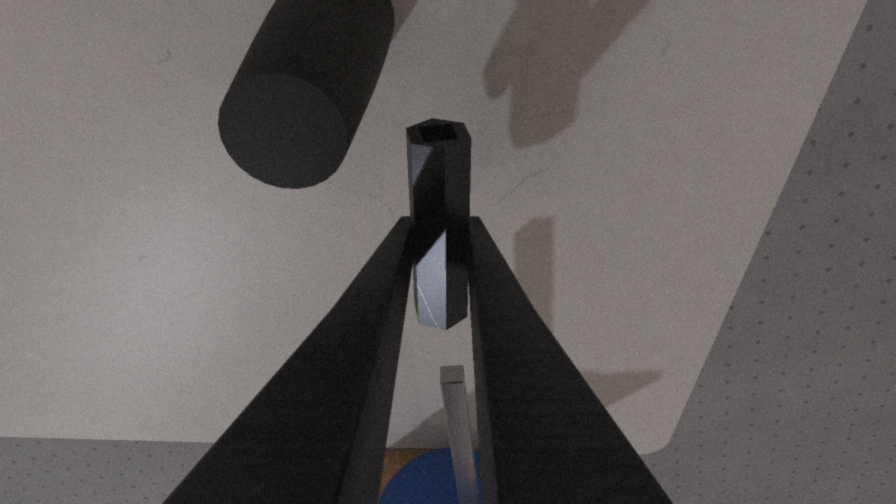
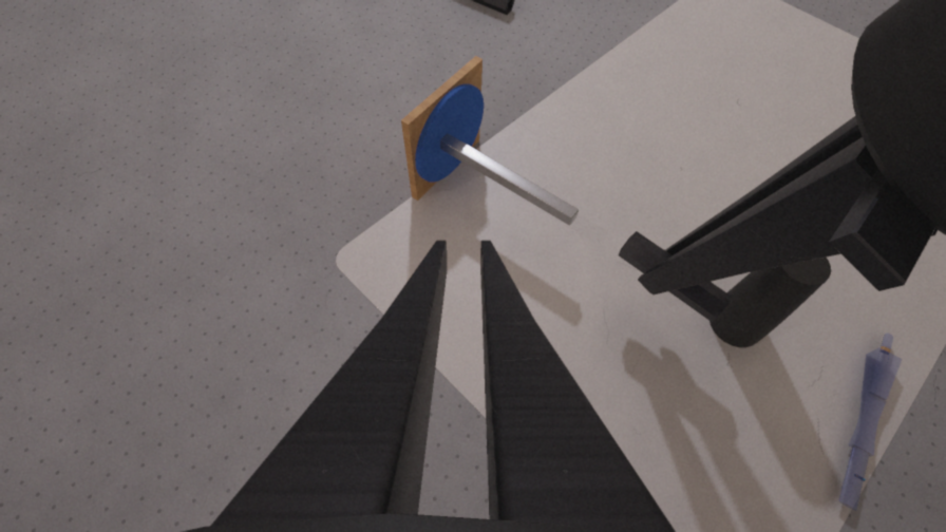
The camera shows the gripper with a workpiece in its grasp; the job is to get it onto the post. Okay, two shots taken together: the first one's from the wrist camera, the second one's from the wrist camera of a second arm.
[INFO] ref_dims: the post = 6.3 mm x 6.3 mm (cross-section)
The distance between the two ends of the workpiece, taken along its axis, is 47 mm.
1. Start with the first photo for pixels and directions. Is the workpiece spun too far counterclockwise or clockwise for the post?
Counterclockwise

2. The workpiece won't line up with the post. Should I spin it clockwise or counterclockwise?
Spin it 12° clockwise.

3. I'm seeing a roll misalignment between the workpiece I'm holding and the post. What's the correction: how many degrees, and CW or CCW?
12° CW

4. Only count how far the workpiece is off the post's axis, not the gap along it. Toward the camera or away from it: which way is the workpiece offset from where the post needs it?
Toward

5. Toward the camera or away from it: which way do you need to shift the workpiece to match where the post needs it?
Away

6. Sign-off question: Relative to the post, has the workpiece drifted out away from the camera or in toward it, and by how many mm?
In toward the camera, 3 mm

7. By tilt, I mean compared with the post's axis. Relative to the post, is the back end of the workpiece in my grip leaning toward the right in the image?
Yes

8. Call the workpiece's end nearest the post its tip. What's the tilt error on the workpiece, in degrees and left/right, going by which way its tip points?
5° left
